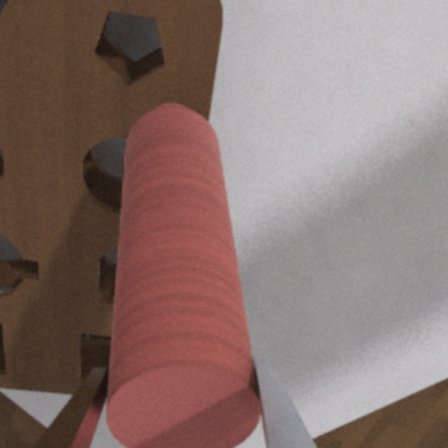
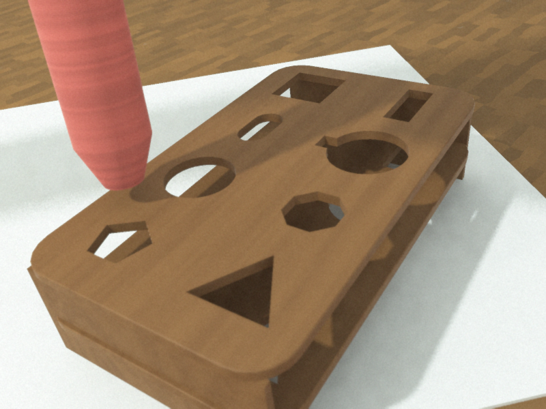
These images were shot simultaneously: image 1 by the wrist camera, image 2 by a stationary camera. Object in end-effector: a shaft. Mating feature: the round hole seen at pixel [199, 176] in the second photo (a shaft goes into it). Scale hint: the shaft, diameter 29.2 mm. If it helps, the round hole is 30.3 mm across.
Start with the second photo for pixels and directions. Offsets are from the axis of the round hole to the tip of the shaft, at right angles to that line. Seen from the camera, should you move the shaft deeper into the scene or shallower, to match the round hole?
Deeper
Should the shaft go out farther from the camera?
Yes
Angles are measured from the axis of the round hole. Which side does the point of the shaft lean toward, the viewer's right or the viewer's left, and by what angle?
The viewer's left, 2°
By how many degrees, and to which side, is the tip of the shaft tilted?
2° to the left
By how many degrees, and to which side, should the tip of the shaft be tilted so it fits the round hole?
2° to the right
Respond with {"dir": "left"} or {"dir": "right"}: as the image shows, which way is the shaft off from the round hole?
{"dir": "left"}
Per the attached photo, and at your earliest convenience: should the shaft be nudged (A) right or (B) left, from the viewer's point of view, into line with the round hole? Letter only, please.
A
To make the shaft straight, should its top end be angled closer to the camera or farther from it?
It should be angled closer to the camera.
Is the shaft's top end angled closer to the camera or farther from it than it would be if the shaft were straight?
It's angled farther from the camera.
